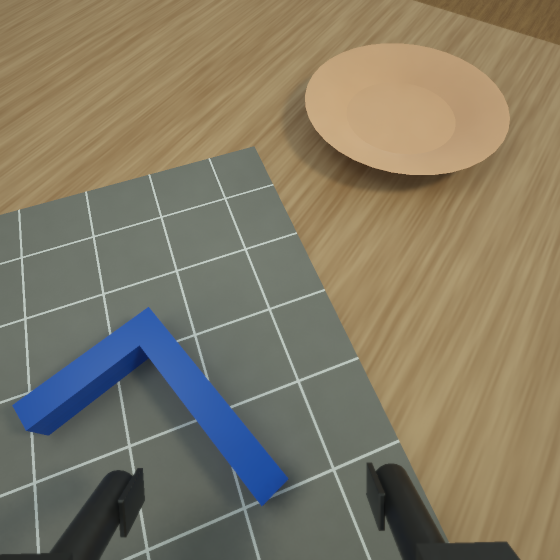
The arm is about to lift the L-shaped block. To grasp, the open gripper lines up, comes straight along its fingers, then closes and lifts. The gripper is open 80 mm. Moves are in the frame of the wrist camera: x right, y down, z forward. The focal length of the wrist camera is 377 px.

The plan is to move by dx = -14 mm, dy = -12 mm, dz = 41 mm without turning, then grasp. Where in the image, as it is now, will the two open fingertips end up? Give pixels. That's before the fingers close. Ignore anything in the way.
(145, 411) and (315, 407)

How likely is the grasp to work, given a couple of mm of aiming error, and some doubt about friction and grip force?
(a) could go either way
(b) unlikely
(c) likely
c

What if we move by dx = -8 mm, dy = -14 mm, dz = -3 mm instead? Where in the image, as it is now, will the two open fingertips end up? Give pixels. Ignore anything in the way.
(119, 448) and (346, 443)
